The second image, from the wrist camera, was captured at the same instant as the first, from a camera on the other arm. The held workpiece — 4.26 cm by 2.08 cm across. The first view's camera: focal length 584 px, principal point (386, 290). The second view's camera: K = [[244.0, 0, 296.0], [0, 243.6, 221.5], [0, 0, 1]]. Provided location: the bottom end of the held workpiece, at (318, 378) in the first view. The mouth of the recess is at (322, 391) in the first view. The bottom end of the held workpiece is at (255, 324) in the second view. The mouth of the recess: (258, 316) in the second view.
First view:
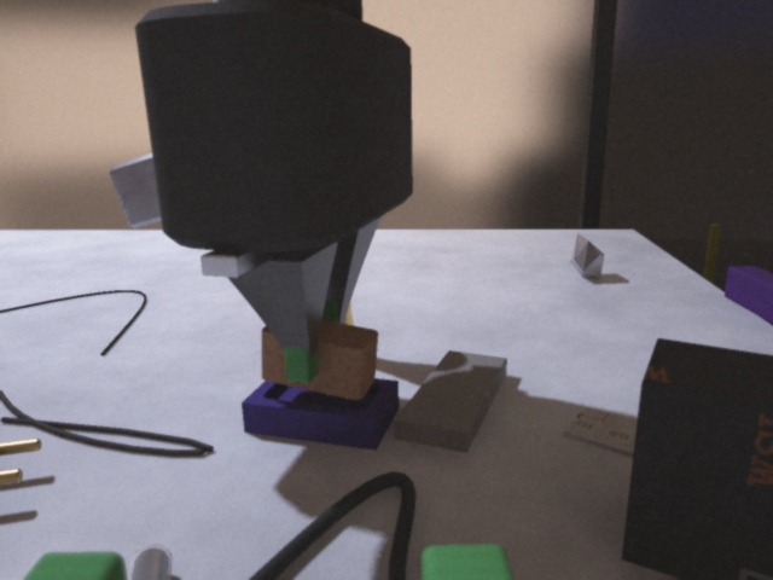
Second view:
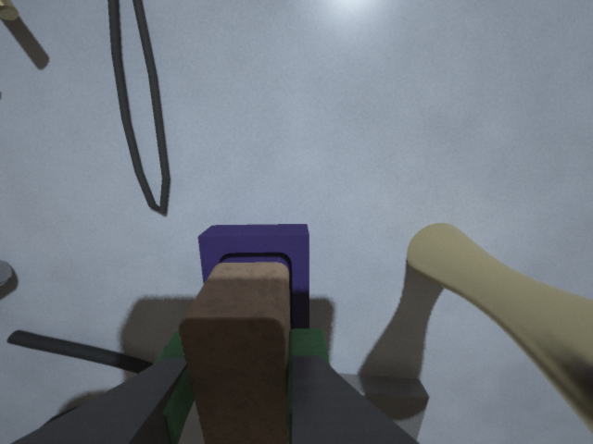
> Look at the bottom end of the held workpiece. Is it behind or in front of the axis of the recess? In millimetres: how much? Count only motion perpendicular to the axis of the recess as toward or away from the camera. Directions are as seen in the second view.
1.2 mm in front

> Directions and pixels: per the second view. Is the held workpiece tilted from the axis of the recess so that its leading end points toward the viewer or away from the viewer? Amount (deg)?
6° toward

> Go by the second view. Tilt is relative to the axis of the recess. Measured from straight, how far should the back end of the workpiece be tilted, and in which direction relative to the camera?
6°, toward the camera

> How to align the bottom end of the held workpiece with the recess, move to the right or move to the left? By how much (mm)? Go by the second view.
0.3 mm right

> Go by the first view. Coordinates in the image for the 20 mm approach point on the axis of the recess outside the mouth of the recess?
(319, 345)

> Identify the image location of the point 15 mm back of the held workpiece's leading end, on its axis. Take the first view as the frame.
(320, 344)

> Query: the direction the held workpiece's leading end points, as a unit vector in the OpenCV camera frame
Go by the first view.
[-0.08, 0.94, 0.34]

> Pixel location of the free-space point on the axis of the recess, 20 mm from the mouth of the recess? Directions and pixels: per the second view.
(246, 367)

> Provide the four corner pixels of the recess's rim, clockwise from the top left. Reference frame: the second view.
(217, 253), (291, 251), (294, 371), (229, 372)

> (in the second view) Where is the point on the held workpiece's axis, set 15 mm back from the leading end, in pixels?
(245, 369)

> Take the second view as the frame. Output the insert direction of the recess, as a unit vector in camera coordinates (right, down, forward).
[-0.01, -0.25, 0.97]

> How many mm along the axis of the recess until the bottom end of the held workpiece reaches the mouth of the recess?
5.5 mm

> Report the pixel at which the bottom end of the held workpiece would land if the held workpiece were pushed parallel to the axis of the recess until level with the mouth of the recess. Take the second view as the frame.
(258, 313)

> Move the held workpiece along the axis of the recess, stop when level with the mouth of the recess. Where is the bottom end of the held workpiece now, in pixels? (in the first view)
(319, 390)
